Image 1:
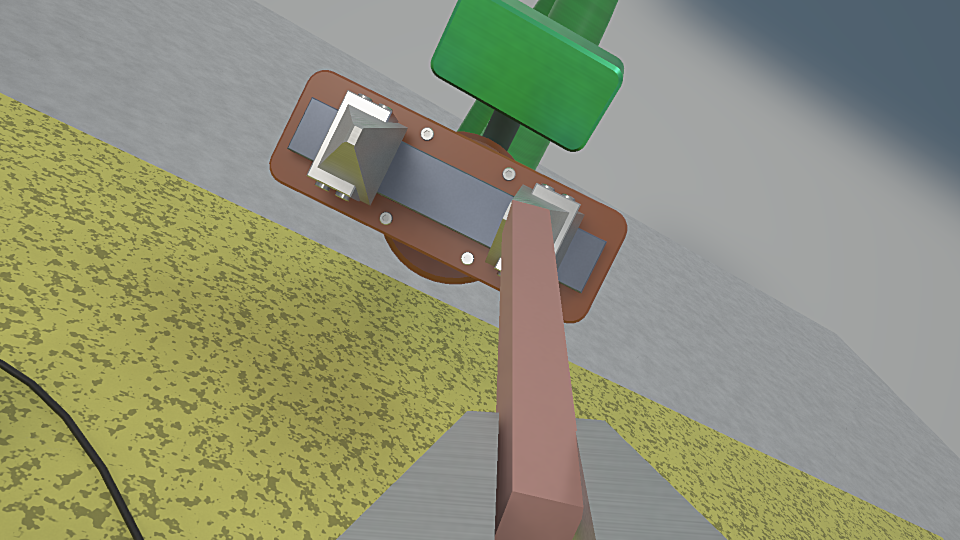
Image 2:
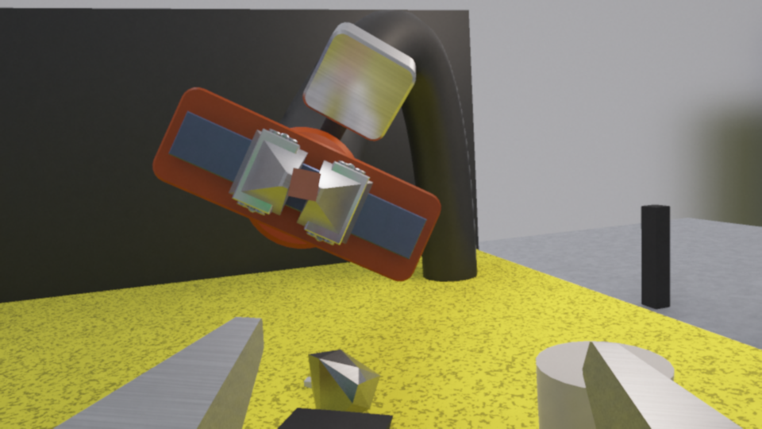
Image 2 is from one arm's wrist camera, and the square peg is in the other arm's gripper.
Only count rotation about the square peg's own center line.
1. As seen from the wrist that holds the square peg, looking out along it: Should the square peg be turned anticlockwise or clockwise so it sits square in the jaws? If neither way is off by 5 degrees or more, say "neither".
anticlockwise
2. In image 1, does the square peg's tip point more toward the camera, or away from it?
away
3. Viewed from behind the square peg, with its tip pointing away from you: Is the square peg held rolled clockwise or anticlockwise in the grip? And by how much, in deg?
clockwise, 12 degrees
